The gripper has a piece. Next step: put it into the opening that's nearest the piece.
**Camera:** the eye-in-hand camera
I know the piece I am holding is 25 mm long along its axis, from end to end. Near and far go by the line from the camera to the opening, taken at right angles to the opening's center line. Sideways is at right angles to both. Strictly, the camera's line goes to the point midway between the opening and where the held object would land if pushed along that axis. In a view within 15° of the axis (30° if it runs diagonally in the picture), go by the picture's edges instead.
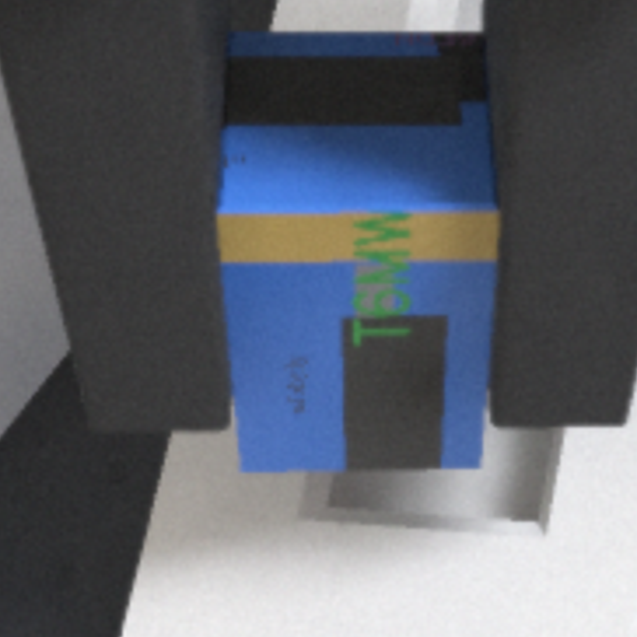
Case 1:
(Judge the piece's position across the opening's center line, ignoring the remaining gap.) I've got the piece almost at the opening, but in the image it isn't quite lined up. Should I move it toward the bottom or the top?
top
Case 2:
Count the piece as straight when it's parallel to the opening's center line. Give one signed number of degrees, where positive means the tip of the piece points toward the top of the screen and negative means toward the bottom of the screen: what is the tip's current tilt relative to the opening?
-31
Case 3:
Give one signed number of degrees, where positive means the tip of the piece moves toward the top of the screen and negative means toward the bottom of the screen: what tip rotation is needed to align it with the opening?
31
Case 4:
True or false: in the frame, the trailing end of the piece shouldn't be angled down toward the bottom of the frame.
False
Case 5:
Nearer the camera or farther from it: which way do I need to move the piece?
Nearer the camera.
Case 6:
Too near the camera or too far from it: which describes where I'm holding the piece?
Too far from it.
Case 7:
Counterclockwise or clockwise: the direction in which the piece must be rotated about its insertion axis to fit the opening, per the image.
clockwise
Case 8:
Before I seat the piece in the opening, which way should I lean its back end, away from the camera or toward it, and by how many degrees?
Away from the camera, by 7 degrees.
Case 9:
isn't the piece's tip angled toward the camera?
no
